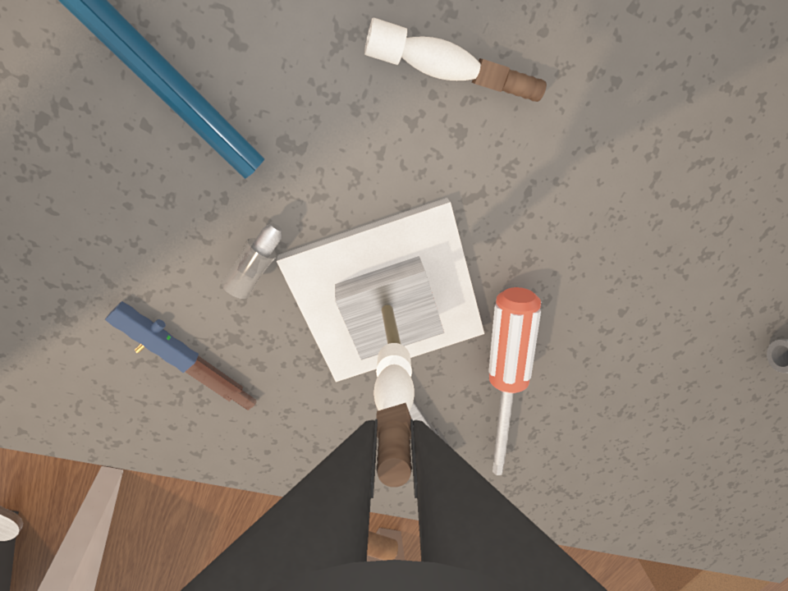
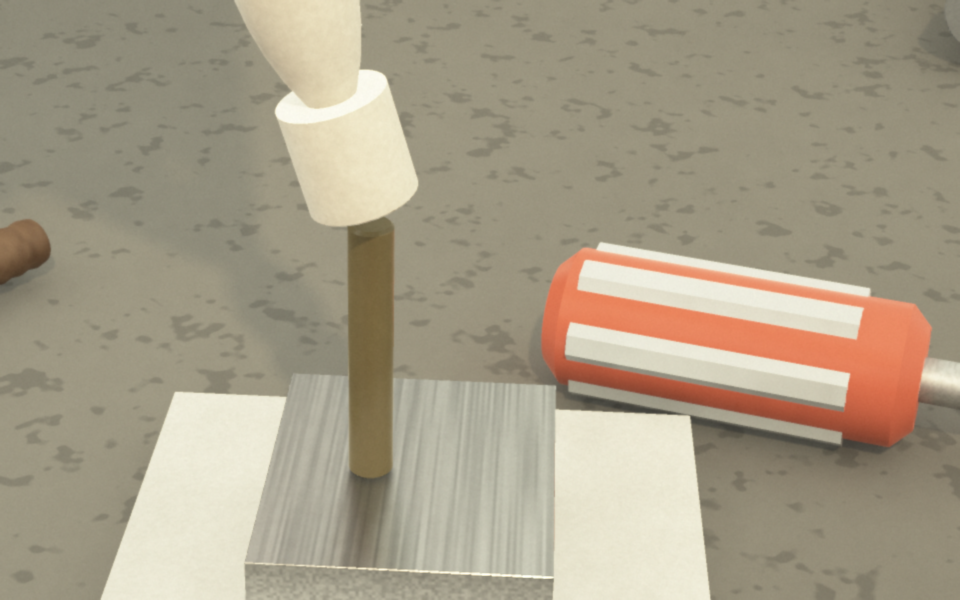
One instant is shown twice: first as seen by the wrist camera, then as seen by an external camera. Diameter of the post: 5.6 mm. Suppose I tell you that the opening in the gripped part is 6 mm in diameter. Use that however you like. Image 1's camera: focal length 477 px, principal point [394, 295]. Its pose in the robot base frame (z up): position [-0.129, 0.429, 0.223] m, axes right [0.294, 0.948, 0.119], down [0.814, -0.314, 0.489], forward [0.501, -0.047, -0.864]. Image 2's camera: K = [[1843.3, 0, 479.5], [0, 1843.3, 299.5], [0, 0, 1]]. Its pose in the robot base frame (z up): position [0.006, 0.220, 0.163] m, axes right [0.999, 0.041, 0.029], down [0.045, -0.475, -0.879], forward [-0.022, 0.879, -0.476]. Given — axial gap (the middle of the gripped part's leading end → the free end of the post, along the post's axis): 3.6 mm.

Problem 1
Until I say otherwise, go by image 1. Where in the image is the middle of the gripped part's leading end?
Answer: [394, 358]
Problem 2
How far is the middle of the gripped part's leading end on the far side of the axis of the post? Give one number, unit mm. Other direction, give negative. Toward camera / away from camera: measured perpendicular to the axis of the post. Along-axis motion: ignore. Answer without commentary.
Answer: -0.5
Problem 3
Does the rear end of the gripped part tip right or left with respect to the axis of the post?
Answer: Left
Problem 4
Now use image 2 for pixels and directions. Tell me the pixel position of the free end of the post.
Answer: [371, 223]
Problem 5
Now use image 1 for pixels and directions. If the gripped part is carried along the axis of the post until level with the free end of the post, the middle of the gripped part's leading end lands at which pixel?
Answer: [393, 352]
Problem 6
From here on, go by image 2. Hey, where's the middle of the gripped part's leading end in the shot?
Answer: [364, 199]
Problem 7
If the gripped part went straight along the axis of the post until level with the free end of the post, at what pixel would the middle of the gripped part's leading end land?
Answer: [364, 227]
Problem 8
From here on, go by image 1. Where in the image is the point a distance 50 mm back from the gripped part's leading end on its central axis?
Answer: [394, 421]
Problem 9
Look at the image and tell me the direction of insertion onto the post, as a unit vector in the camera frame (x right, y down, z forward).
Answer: [-0.12, -0.49, 0.86]
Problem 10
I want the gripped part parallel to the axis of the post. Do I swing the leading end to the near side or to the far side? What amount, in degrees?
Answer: Near side, 16°
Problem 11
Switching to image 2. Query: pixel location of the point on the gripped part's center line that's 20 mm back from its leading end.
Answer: [313, 42]
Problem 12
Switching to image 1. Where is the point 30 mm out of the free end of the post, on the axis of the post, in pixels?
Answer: [406, 403]
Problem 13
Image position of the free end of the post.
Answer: [396, 353]
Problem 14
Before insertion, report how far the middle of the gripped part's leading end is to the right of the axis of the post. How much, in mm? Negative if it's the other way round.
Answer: -1.2
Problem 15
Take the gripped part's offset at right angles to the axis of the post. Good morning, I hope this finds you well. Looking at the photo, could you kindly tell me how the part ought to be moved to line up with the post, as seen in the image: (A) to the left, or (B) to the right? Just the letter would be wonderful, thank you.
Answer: B
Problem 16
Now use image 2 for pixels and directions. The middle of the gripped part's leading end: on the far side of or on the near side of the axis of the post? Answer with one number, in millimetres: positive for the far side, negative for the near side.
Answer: -1.1
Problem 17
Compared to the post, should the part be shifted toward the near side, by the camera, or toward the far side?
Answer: Toward the far side, 1.1 mm.
